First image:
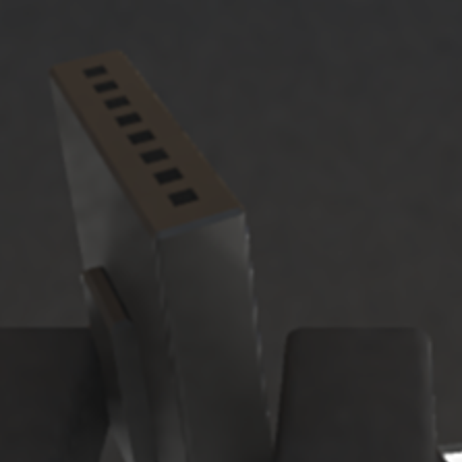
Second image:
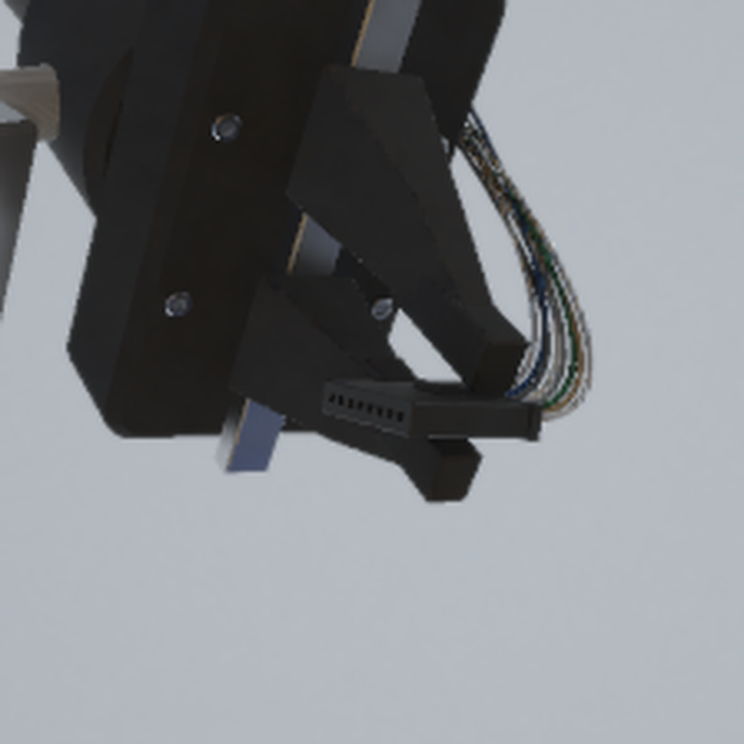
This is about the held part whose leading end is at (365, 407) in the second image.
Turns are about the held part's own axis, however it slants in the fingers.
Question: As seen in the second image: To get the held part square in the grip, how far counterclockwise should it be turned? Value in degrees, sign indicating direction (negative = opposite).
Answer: -27
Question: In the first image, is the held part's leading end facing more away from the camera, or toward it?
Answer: Toward
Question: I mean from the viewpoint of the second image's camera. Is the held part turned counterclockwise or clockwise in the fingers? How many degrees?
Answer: Counterclockwise, 27°
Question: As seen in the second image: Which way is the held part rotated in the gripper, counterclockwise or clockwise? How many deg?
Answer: Counterclockwise, 27°
